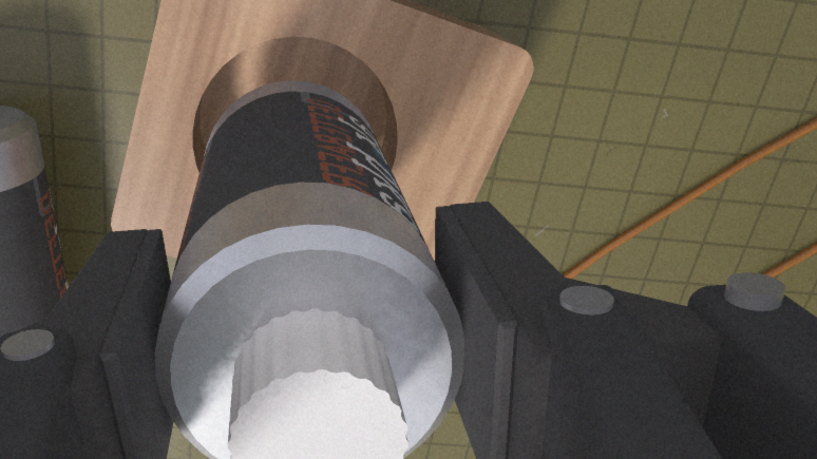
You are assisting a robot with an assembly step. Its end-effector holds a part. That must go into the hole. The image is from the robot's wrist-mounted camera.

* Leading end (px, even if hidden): (292, 167)
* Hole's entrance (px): (295, 144)
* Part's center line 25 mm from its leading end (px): (296, 210)
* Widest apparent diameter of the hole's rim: 204 px
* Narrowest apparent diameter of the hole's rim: 200 px
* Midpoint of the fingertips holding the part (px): (304, 288)
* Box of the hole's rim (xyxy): [193, 37, 397, 238]
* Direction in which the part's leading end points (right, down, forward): [-0.04, -0.47, 0.88]
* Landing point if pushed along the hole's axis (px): (292, 165)
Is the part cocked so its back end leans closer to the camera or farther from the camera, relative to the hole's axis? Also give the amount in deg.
0°
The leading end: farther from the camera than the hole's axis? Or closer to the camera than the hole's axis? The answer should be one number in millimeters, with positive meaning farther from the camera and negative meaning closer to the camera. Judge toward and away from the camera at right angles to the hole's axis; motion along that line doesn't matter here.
+4.4
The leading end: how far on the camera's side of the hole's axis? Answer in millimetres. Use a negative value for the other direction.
-4.4
